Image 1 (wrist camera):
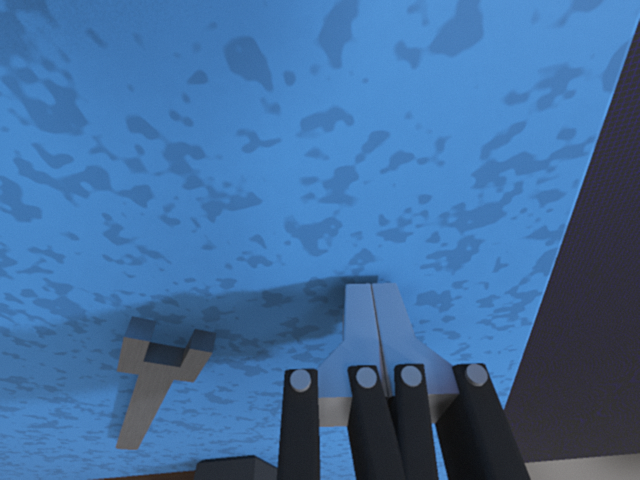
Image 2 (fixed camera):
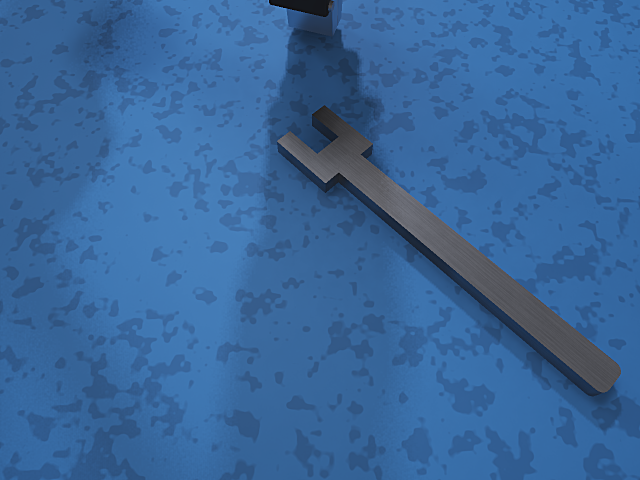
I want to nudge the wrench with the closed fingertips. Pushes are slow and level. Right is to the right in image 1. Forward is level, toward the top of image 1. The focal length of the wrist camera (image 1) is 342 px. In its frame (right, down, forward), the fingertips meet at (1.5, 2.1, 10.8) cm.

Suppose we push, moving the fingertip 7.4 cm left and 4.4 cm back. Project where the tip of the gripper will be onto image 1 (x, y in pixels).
(175, 369)

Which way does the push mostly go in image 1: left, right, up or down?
left

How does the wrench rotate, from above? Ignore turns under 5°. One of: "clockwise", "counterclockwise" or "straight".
counterclockwise
